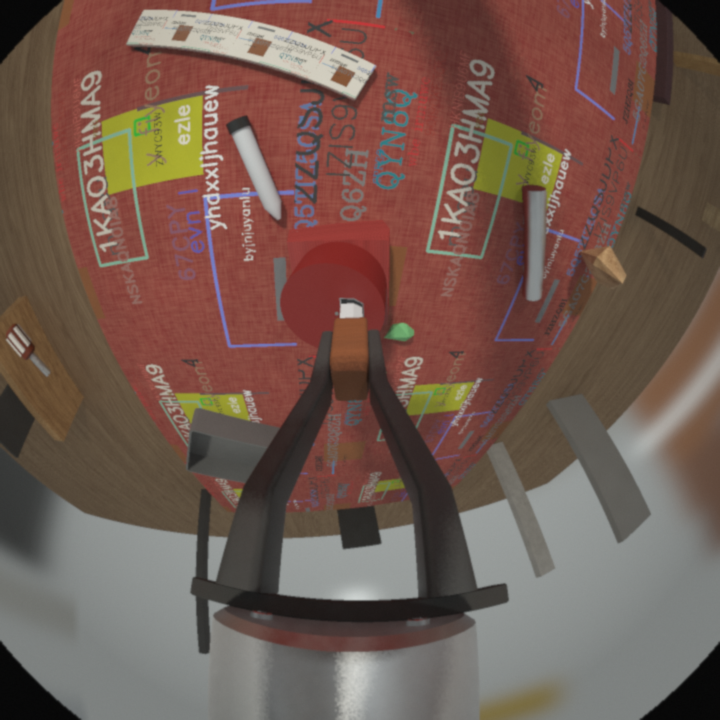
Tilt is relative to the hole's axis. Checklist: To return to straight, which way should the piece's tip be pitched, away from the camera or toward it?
The tip should be pitched 2° toward the camera.
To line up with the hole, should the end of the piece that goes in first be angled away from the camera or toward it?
toward
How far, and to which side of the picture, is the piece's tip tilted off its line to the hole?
6° to the left
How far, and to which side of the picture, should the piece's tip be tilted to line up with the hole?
6° to the right
